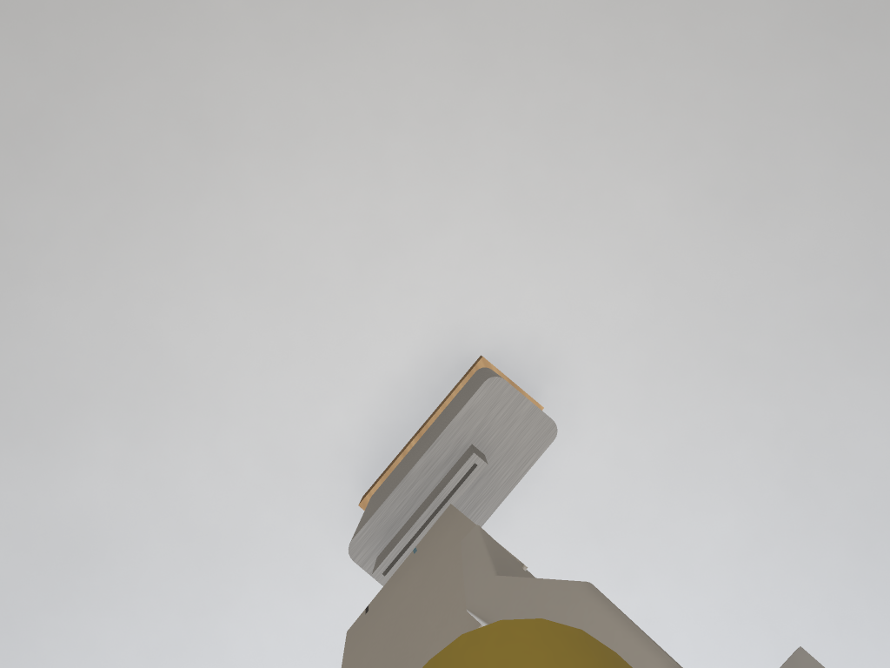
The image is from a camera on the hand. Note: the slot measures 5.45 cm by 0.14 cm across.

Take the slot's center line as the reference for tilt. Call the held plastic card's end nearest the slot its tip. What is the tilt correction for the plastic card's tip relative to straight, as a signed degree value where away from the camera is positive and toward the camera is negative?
-15°

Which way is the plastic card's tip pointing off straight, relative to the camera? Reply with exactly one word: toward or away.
away
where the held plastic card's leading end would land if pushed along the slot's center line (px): [404, 553]
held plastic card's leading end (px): [402, 565]
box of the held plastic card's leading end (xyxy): [349, 506, 450, 629]
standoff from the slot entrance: 9 mm

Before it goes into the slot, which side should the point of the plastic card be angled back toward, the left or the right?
It should be angled back toward the right.

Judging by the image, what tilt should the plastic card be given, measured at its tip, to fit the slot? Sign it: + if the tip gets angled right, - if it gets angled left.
7°
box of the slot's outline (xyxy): [383, 464, 476, 574]
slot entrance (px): [429, 519]
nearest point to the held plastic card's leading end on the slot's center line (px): [429, 530]

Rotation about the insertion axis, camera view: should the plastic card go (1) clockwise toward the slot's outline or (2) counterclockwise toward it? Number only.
2
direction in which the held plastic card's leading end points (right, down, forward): [-0.15, 0.23, 0.96]

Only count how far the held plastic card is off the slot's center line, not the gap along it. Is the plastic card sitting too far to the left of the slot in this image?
Yes

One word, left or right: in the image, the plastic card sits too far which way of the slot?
left

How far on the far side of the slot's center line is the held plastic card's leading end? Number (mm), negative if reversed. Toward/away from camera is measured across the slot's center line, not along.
+14

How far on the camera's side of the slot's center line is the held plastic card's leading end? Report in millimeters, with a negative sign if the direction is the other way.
-14
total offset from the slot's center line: 16 mm
